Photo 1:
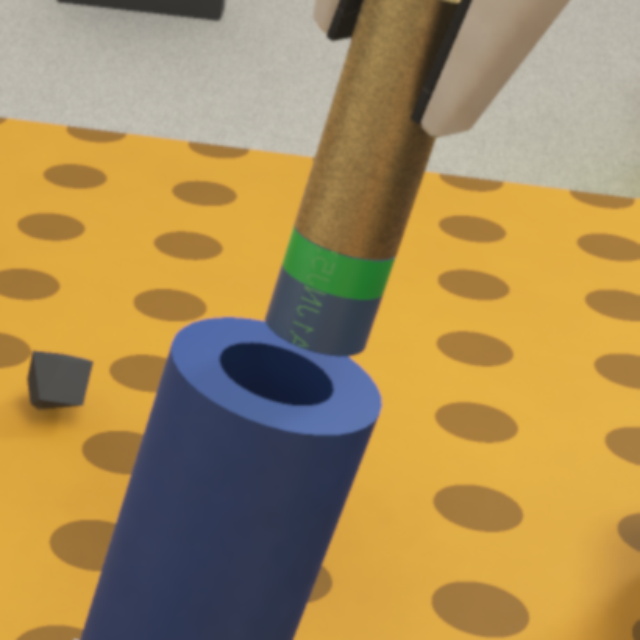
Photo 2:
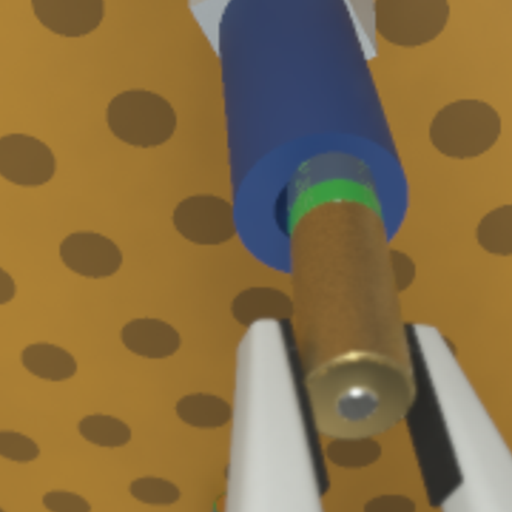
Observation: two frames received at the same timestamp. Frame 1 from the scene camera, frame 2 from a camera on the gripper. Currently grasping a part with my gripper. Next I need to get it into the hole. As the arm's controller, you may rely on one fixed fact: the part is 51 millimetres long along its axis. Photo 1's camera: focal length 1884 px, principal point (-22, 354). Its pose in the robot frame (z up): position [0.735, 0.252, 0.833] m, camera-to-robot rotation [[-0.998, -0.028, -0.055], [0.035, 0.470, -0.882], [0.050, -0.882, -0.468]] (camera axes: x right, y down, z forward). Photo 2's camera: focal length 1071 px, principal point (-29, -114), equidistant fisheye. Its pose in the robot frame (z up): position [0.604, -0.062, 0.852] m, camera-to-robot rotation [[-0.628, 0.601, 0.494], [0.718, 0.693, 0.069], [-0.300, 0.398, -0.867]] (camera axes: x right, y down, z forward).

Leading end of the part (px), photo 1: (314, 334)
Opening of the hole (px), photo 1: (276, 373)
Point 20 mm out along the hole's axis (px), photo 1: (320, 245)
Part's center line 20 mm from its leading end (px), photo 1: (357, 200)
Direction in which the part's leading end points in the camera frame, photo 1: [-0.22, 0.89, 0.41]
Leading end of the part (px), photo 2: (331, 190)
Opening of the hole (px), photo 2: (321, 207)
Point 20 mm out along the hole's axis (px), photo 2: (336, 284)
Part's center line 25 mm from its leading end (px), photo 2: (343, 281)
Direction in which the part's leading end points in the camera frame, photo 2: [0.22, -0.26, 0.94]
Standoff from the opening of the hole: 4.5 mm
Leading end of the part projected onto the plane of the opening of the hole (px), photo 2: (327, 174)
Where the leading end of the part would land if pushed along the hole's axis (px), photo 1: (304, 362)
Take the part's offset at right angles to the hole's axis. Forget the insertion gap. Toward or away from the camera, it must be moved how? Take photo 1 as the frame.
Toward the camera
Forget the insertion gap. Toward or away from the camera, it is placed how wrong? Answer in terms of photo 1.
Too far away from the camera
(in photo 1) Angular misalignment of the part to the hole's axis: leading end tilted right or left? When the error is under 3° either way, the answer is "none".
none
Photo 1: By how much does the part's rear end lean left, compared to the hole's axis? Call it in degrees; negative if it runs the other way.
+1
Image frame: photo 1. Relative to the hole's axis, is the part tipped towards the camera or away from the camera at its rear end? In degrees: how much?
5° away
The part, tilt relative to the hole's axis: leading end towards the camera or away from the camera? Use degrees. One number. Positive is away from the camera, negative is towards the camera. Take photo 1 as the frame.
-5
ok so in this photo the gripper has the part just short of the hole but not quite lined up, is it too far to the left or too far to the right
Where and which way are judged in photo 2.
too far to the right
